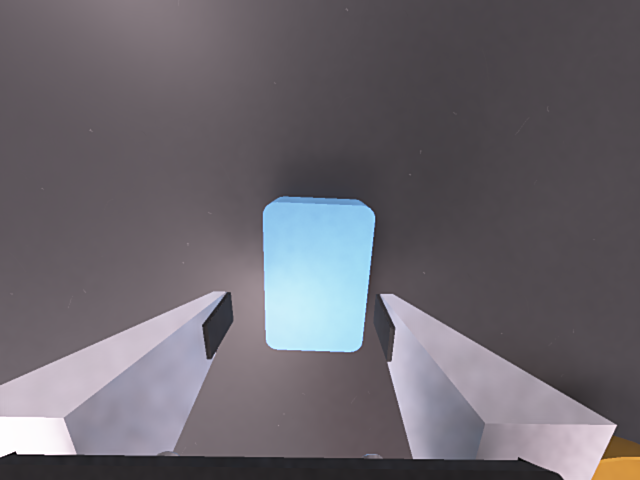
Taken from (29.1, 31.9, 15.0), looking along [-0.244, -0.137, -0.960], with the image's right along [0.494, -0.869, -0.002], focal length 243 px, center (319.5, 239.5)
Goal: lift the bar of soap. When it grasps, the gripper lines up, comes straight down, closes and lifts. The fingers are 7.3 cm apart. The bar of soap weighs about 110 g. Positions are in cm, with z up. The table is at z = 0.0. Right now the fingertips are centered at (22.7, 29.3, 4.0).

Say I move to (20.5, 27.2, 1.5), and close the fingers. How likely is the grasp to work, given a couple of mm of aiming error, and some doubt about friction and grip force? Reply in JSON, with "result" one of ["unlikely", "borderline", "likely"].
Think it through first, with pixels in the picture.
Open fingertips: (261, 326) and (374, 327)
Their height above the table: 1.5 cm
Way in: clear.
The fingers overlap it by 1.1 cm from their tips.
Width at the pads: 5.7 cm
Once gripped, the pads press on it head-on.
Weight: about 110 g
Center of mass: (316, 274), 3.7 cm horizontally from the middle of where it's gripped
The pads can hold that.
Answer: {"result": "likely"}
